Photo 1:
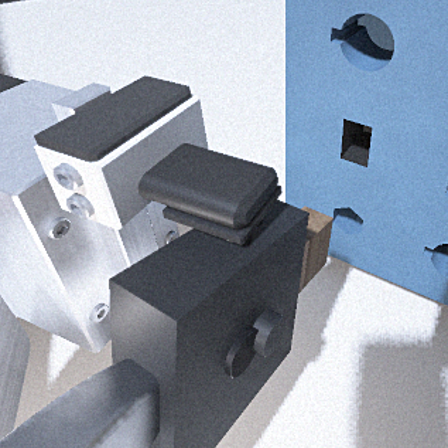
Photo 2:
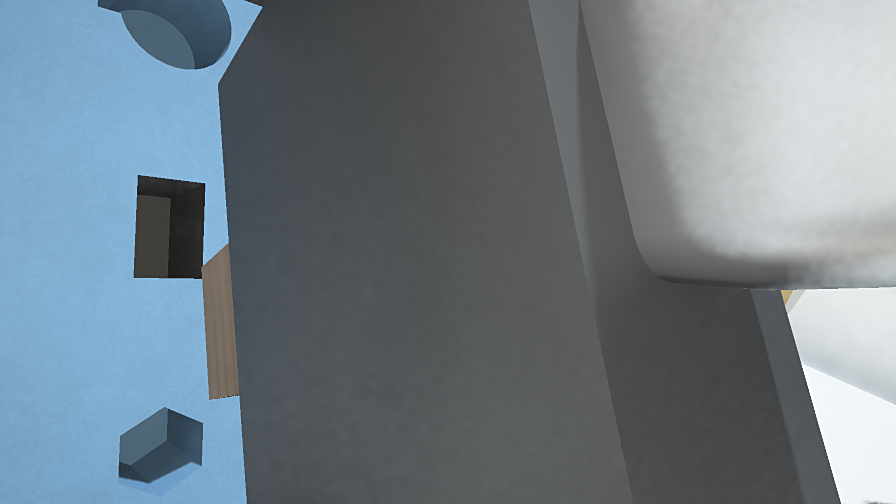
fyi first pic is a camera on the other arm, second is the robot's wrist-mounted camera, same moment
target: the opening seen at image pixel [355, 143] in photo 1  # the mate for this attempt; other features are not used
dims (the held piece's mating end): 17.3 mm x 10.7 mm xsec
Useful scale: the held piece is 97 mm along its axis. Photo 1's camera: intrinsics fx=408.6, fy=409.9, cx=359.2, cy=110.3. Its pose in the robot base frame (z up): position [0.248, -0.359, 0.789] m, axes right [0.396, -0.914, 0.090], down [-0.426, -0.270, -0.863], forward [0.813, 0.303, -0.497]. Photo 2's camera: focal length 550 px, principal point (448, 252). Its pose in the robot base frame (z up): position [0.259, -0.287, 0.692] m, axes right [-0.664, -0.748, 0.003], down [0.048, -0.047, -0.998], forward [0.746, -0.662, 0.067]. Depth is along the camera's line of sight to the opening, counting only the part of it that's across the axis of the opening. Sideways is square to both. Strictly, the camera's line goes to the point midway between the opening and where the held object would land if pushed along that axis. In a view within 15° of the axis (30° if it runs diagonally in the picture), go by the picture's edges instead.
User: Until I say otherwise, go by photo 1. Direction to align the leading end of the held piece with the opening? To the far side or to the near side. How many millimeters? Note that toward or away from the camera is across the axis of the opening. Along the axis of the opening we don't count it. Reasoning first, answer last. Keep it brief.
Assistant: Photo 1: tip at (316, 233), opening at (355, 143)
Photo 2: tip at (244, 329), opening at (171, 228)
Let g be the gap along the axis, d the offset away from photo 1's camera, and s the offset to the right in photo 1
s ≈ 8.2 mm
In photo 1 it looks 30.8 mm out along the axis: 0.63 g + 0.77 d - 0.03 s = 30.8
In photo 2 it looks 4.3 mm out along the axis: 0.27 g - 0.69 d + 0.67 s = 4.3
Solving: g = 31.9 mm, d = 14.2 mm
So: 14.2 mm to the near side
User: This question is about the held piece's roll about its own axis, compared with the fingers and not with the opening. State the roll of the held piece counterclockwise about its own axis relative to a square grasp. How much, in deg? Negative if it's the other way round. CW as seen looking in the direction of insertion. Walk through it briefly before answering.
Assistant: Across its tip, its midline runs from (303, 228) to (330, 239)
Square in the fingers, that would run from (303, 227) to (330, 239)
So it's rolled about 1° counterclockwise
So: 1
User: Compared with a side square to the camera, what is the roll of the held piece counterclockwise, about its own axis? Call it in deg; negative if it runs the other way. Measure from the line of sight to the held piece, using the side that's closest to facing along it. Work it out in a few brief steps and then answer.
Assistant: Across its tip, its midline runs from (303, 228) to (330, 239)
Square to the camera, that would run from (306, 221) to (326, 245)
So it's rolled about 32° counterclockwise
So: 32
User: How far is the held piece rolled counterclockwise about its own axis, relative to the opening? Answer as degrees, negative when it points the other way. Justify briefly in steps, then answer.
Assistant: Across its tip, its midline runs from (303, 228) to (330, 239)
Matched to the opening, that would run from (303, 227) to (330, 240)
So it's rolled about 1° counterclockwise
So: 1
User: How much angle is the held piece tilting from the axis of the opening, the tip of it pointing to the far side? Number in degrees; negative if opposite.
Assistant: 10
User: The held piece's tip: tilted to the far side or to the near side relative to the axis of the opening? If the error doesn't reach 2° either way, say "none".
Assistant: far side
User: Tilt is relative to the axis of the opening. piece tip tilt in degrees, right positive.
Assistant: 8
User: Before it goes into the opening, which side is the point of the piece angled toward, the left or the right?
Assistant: It's angled toward the right.
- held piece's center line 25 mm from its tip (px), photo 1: (269, 278)
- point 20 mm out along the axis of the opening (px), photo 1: (331, 173)
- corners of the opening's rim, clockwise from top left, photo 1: (343, 118), (372, 127), (367, 167), (340, 158)
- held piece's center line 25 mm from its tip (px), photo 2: (323, 292)
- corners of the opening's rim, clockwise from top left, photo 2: (137, 174), (205, 183), (202, 278), (133, 277)
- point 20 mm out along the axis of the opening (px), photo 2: (208, 218)
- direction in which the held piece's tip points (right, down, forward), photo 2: [-0.60, 0.26, 0.76]
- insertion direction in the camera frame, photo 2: [-0.66, 0.05, 0.75]
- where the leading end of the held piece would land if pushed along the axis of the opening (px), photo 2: (176, 319)
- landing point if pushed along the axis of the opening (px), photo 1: (355, 179)
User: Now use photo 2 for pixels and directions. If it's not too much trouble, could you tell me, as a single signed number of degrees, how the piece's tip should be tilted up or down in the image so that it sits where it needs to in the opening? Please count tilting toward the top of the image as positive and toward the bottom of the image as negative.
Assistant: +12°
